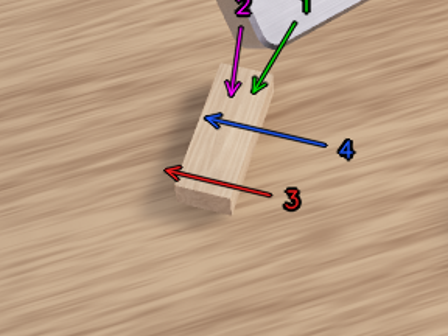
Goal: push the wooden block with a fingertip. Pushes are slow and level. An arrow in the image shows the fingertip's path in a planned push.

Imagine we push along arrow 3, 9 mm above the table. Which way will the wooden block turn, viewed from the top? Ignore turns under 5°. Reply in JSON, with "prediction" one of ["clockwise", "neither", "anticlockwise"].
{"prediction": "clockwise"}

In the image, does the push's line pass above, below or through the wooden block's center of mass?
Below it

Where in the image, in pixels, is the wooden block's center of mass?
(226, 137)

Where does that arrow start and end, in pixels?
From (270, 195) to (166, 170)
